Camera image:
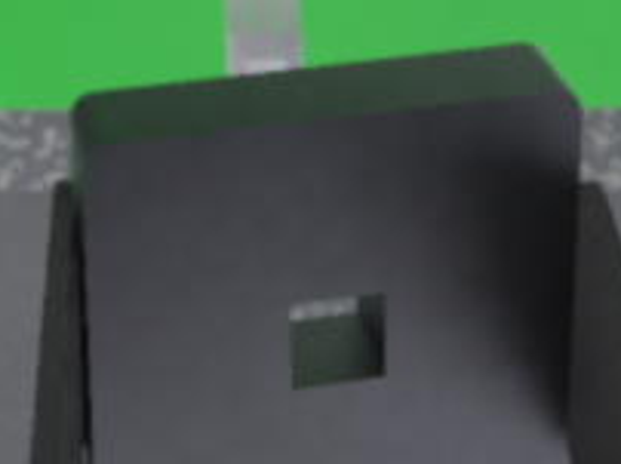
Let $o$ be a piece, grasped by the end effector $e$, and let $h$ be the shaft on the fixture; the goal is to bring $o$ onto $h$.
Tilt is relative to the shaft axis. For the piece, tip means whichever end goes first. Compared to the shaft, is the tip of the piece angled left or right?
Left.
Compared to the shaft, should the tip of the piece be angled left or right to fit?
Right.
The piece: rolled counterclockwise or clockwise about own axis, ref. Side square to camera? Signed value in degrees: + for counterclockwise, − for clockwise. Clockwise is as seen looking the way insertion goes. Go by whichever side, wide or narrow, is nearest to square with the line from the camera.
-19
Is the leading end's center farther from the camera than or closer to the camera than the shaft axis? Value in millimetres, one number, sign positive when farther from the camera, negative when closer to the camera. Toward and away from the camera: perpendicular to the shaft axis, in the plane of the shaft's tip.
0.3
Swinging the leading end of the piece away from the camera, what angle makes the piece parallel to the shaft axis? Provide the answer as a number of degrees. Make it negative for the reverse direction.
-8
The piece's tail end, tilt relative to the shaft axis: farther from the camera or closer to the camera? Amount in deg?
8° closer
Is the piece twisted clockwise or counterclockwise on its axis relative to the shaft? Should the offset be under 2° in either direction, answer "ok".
ok
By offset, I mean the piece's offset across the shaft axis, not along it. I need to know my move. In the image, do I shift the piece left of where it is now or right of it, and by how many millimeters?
Left of it, 2.1 mm
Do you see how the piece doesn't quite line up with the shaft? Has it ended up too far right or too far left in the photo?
It's ended up too far right.
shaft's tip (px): (266, 75)
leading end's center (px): (311, 277)
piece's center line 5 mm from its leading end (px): (330, 322)
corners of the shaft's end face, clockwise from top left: (247, 59), (286, 59), (286, 90), (246, 91)
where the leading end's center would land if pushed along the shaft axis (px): (290, 76)
